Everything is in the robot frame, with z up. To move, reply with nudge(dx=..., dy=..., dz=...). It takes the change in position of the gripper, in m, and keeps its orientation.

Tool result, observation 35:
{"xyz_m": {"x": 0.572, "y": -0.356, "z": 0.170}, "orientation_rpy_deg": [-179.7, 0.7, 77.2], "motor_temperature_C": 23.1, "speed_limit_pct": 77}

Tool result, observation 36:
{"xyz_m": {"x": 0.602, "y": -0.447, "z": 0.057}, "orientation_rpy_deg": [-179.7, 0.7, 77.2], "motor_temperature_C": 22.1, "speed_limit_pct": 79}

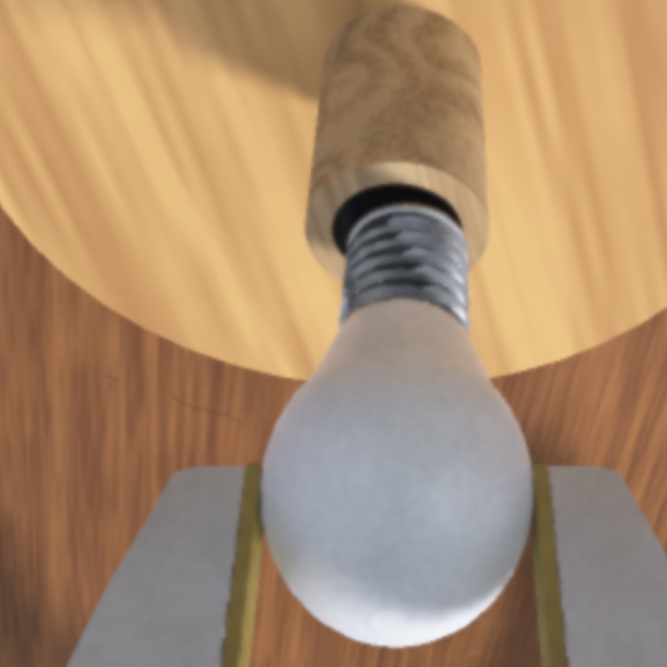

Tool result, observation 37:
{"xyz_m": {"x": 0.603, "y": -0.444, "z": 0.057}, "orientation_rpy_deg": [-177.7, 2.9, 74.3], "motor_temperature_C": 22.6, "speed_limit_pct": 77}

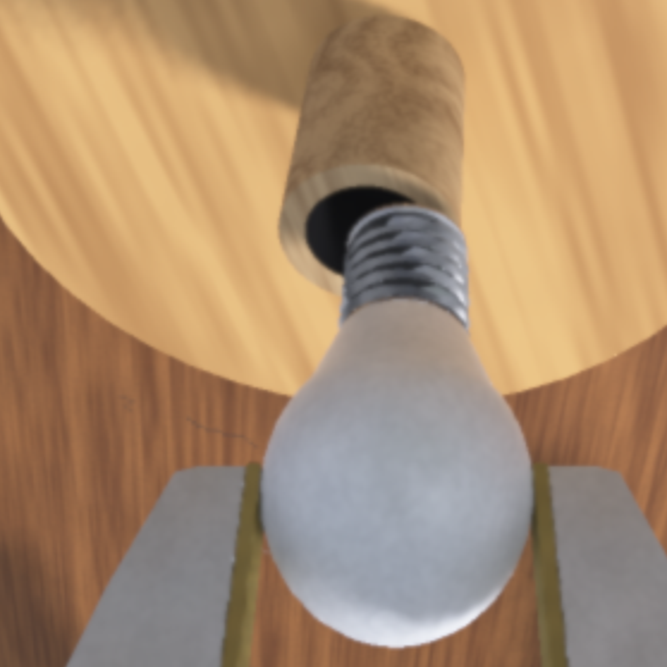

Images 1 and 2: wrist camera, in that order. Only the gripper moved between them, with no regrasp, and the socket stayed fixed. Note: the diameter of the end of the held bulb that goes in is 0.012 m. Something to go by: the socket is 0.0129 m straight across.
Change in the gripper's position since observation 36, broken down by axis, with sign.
{"x": 0.001, "y": 0.003, "z": 0.000}
